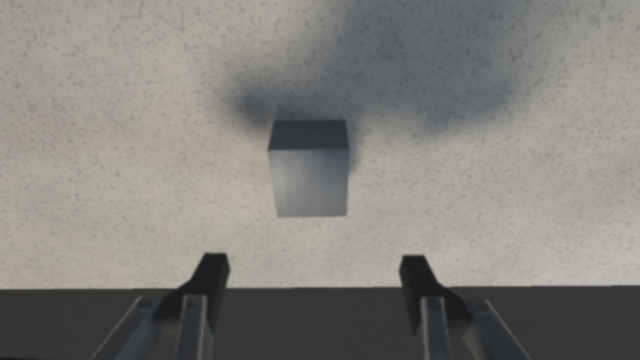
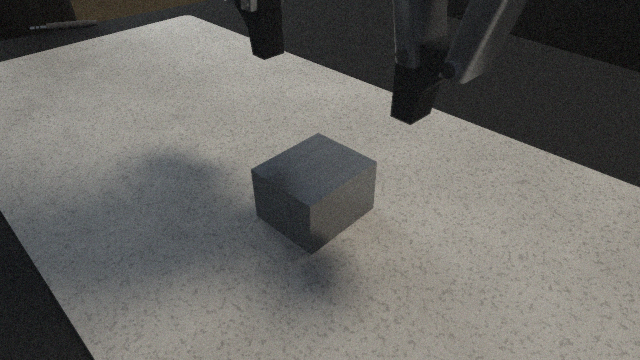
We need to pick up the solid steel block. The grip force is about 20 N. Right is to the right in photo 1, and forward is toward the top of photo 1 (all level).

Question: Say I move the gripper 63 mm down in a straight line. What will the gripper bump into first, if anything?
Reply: The table
